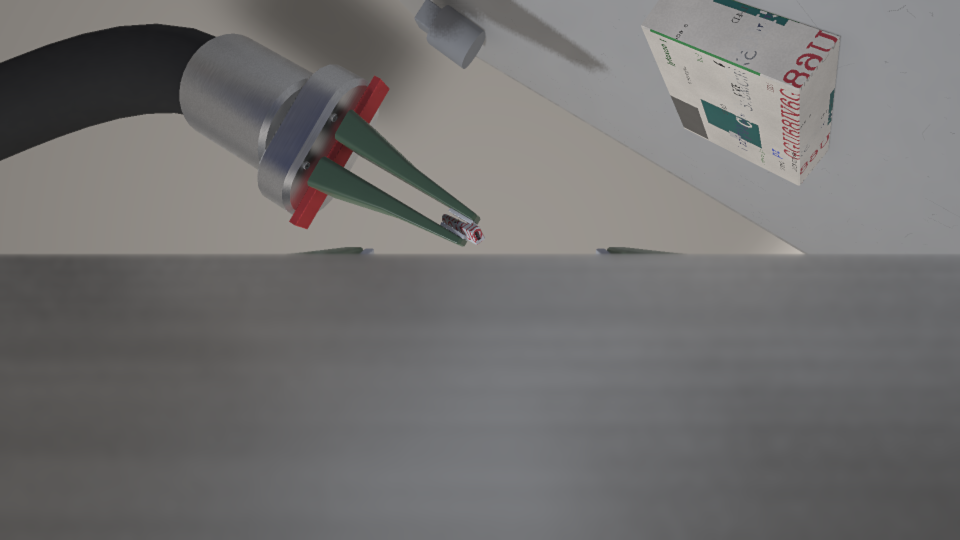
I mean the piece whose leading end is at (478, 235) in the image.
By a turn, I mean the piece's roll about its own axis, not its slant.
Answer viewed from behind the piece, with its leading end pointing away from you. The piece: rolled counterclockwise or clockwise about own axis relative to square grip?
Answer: Counterclockwise
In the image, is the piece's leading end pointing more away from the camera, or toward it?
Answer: Toward
